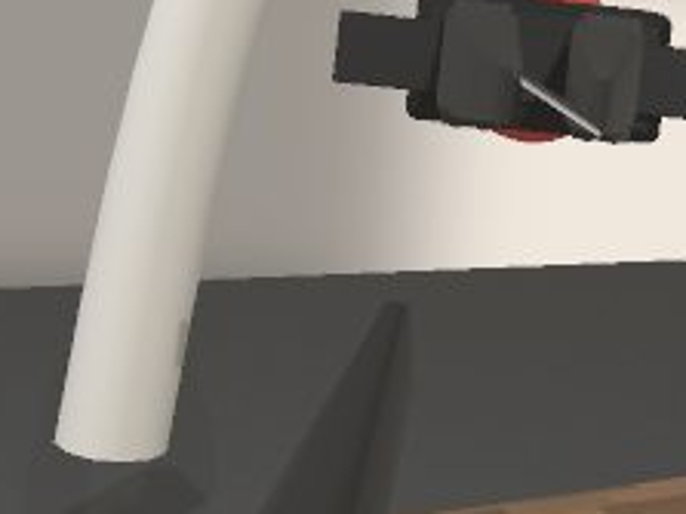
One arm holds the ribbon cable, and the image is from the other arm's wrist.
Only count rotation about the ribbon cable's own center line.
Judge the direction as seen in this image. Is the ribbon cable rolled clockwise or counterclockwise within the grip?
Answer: clockwise
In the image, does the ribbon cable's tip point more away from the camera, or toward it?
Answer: toward
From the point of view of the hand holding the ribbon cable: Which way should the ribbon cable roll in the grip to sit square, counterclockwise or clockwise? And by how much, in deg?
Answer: 28° clockwise
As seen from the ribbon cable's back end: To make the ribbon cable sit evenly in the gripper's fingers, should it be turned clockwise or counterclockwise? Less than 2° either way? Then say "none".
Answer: clockwise
